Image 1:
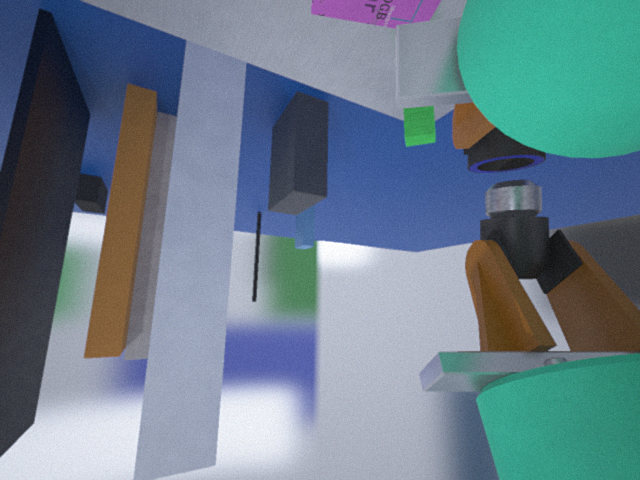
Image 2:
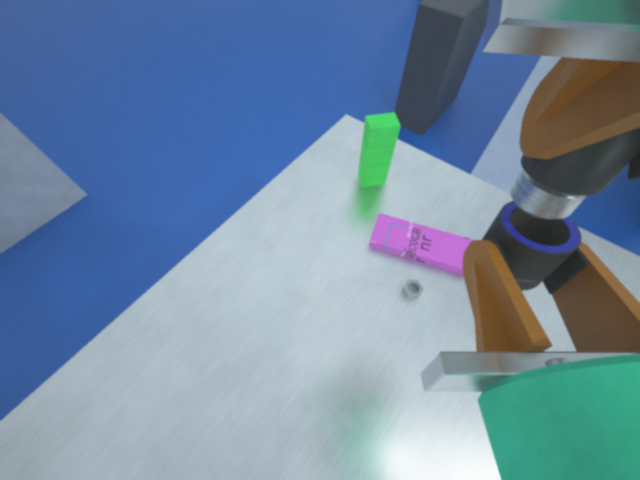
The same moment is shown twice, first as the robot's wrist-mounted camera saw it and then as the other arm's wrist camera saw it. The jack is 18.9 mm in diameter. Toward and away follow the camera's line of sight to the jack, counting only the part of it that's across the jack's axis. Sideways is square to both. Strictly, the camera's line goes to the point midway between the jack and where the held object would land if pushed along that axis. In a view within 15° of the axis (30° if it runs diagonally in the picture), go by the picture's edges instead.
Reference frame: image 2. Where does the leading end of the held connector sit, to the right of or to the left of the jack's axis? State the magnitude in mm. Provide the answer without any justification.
Left, 4.4 mm
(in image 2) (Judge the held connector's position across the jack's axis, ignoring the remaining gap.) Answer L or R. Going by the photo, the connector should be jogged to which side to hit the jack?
R
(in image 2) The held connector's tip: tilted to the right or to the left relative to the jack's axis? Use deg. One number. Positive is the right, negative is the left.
0
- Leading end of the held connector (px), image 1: (511, 183)
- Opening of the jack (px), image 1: (504, 164)
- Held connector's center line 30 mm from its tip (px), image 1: (513, 260)
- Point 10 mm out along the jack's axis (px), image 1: (504, 190)
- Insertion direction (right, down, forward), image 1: [0.00, -1.00, 0.03]
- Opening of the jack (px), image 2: (539, 224)
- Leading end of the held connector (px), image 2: (535, 204)
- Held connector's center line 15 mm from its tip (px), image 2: (564, 167)
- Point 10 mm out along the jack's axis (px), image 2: (556, 203)
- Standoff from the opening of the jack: 6.7 mm
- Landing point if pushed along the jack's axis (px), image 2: (525, 218)
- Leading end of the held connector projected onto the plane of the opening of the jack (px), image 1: (511, 166)
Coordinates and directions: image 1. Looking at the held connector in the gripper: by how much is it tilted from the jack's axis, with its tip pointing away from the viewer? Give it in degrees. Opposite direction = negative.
0
